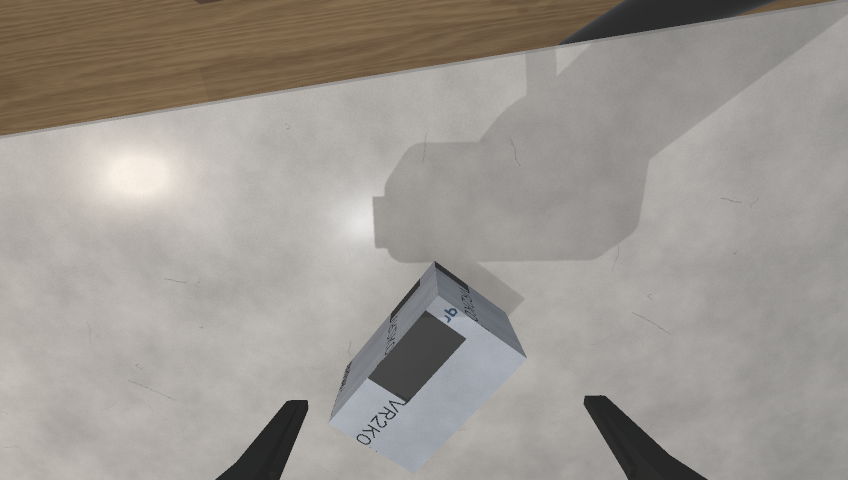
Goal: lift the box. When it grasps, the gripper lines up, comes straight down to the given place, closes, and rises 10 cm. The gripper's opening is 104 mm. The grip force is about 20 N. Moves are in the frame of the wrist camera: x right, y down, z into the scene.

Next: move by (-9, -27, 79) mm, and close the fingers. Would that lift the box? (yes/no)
no

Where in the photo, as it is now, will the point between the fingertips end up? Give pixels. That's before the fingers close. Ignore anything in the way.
(423, 297)

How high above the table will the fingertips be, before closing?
32 mm

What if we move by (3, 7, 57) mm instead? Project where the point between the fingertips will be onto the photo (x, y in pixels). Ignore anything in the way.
(444, 366)

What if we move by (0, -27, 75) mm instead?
(438, 297)

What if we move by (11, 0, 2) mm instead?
(473, 399)

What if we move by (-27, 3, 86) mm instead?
(394, 342)

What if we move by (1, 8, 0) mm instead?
(450, 421)

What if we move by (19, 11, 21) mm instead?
(486, 404)
